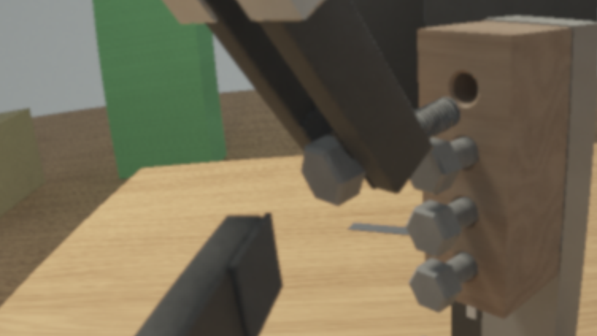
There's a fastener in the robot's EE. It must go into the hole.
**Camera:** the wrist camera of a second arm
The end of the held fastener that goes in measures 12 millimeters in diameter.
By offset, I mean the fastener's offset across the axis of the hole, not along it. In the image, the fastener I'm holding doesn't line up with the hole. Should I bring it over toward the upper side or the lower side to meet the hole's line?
upper
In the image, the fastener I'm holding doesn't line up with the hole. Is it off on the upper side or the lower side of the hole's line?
lower
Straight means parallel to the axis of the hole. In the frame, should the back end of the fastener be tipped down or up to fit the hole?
up
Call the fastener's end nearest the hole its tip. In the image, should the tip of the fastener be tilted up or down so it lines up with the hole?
down
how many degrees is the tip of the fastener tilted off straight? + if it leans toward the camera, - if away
+4°
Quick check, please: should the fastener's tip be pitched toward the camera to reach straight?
No
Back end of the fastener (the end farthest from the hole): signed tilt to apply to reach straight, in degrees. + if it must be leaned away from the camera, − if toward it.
-4°
